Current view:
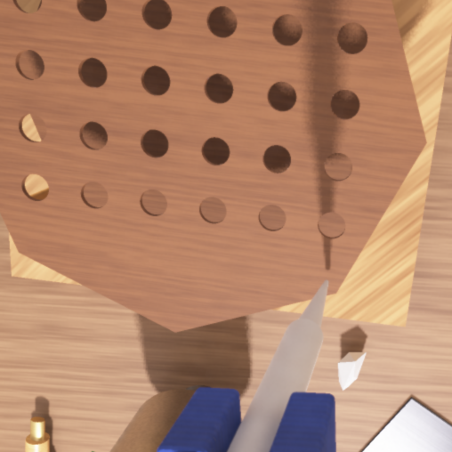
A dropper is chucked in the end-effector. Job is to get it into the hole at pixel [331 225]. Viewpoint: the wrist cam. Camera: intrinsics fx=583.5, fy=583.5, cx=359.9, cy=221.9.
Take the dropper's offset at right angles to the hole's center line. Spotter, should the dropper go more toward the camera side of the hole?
Yes

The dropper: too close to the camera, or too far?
Too far

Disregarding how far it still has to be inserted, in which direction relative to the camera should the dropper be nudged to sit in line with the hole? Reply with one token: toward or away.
toward

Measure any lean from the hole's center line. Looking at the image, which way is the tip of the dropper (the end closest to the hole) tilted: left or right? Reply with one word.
right

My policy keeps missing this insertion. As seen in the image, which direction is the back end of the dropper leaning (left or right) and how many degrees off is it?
Left, 3 degrees

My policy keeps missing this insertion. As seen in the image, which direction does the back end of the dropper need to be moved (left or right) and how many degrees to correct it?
Right, 3 degrees
